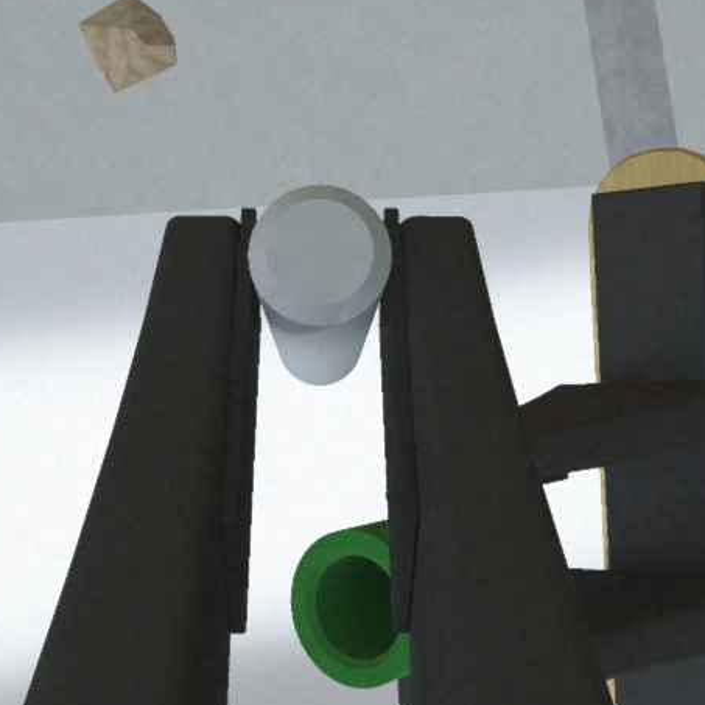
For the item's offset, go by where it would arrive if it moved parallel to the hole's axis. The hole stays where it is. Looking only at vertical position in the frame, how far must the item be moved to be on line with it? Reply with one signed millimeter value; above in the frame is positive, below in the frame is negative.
-32.5 mm
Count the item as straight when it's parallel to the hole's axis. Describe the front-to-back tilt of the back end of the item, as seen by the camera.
Leaning toward the camera
